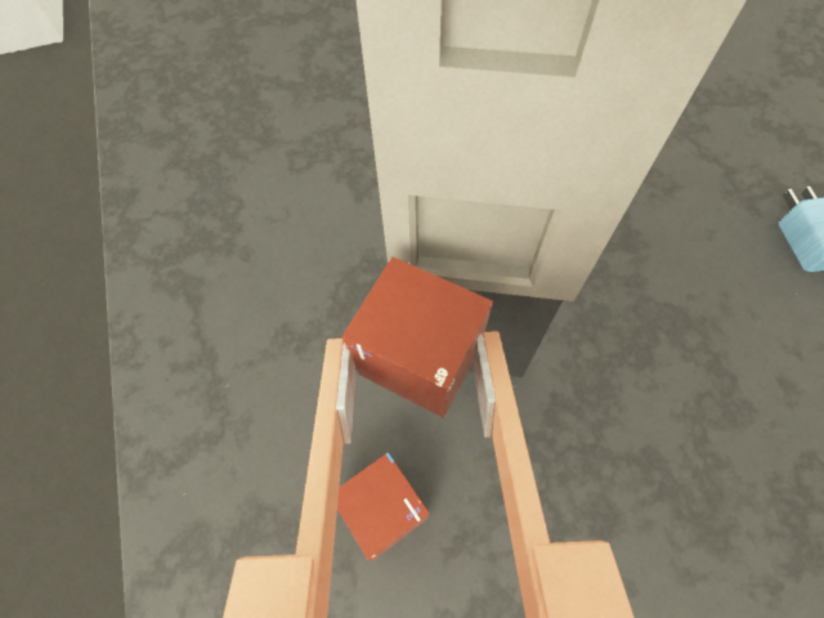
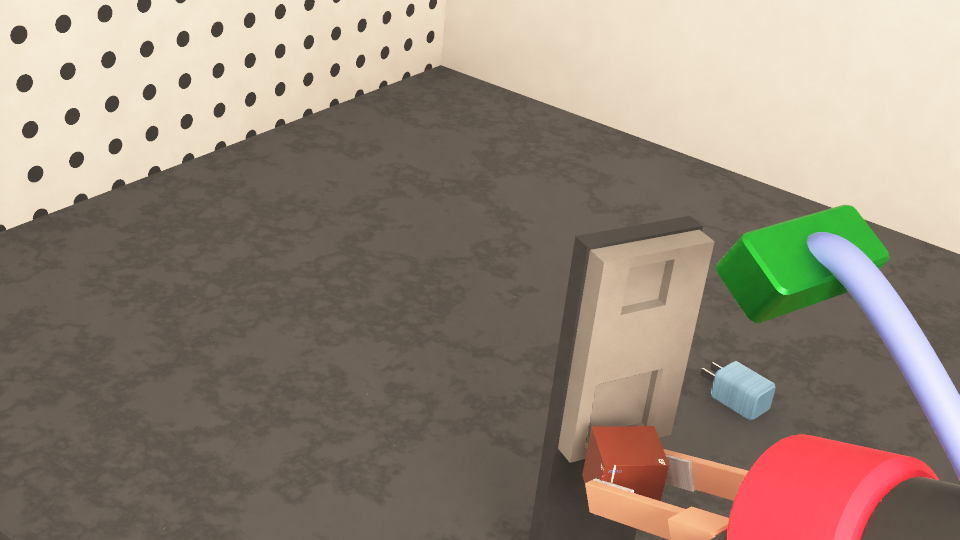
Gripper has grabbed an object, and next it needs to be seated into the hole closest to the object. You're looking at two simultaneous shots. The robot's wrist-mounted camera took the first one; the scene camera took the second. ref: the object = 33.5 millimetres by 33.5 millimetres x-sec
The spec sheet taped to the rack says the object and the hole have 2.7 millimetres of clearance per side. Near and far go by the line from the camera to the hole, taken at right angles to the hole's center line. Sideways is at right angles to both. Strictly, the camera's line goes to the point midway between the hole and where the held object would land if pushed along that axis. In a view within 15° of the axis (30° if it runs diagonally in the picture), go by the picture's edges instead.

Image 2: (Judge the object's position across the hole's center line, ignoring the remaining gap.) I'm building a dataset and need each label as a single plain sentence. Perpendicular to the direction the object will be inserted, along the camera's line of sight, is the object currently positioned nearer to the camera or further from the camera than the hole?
It is positioned further from the camera.
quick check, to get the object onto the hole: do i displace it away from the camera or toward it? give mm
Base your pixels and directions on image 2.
toward the camera, 5.7 mm
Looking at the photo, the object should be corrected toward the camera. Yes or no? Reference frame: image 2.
Yes
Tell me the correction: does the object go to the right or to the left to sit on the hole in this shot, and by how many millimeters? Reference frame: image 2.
To the right, 17.3 millimeters
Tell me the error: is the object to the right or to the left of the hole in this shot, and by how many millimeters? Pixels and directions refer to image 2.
To the left, 17.3 millimeters
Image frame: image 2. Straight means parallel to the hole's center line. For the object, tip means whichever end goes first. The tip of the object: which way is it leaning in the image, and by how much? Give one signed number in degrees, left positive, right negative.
-16.0°
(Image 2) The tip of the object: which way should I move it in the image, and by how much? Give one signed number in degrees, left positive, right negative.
16.0°
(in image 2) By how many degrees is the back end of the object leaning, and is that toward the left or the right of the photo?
16.0°, toward the left.
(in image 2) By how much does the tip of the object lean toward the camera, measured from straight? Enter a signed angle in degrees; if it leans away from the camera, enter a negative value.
-12.0°
